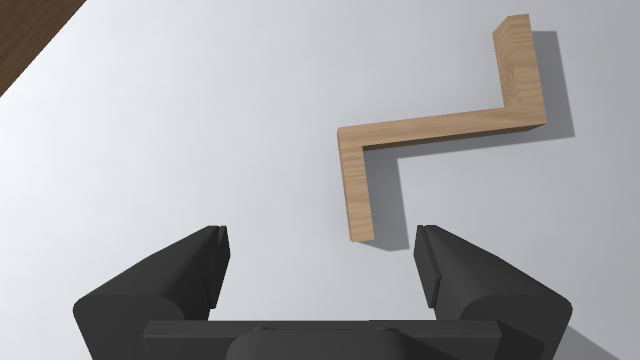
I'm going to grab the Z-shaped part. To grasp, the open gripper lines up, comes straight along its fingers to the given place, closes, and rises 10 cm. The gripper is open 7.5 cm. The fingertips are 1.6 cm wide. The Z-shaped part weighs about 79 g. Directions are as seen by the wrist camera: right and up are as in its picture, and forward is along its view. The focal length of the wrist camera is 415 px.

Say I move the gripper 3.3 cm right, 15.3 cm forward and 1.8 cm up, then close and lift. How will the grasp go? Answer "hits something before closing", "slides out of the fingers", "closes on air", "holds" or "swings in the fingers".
holds

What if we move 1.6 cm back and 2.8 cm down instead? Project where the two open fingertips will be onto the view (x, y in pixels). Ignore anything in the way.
[219, 322] and [425, 322]

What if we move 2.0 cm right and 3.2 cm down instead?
[278, 318] and [464, 318]
